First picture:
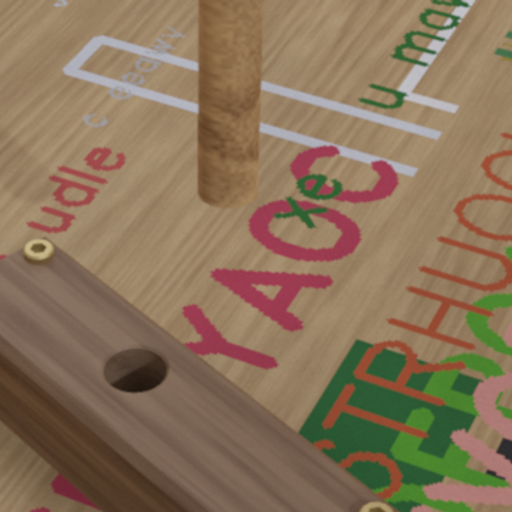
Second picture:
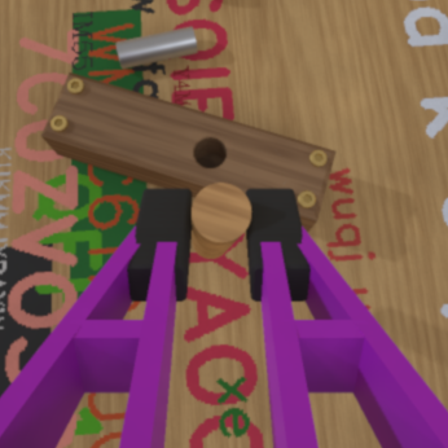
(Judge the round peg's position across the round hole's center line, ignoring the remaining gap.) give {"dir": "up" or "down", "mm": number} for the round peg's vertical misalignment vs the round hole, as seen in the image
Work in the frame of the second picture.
{"dir": "down", "mm": 34}
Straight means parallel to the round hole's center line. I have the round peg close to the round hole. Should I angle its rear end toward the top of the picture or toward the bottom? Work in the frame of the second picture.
Top
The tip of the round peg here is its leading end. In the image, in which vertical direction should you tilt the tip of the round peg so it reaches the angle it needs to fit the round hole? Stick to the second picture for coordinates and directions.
Down
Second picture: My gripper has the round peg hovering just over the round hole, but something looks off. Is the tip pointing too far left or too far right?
Too far left.
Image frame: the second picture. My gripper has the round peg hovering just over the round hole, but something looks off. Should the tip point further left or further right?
Further right.
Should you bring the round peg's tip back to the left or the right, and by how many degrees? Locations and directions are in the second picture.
The right, 3°
